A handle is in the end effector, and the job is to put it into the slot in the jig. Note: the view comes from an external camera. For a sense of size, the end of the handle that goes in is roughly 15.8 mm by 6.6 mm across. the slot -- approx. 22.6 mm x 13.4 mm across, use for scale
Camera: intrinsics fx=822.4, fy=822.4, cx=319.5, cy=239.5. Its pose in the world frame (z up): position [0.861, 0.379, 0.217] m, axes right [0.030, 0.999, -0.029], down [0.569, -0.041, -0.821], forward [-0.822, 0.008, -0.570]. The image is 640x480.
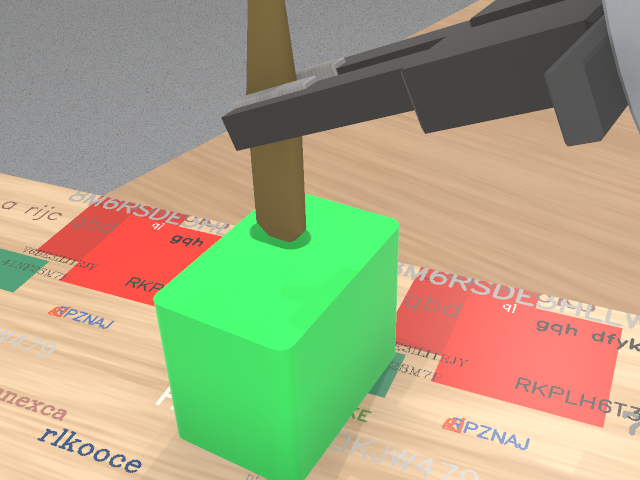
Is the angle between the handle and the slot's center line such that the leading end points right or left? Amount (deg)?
0°
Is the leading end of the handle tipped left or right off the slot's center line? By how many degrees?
0°
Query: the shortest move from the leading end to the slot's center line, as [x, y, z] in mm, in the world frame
[-33.0, -2.1, 0.0]
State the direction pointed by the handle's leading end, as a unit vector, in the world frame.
[-0.01, 0.00, -1.00]
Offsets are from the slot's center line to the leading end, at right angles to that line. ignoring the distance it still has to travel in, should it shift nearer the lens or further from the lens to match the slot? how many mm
further from the lens, 33.1 mm
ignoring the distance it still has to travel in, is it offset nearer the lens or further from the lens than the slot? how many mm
nearer the lens, 33.1 mm
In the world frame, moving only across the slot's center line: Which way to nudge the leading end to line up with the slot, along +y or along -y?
-y
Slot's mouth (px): (280, 234)
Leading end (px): (281, 235)
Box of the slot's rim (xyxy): [249, 220, 311, 249]
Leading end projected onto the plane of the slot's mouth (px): (285, 294)
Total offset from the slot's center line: 33.1 mm
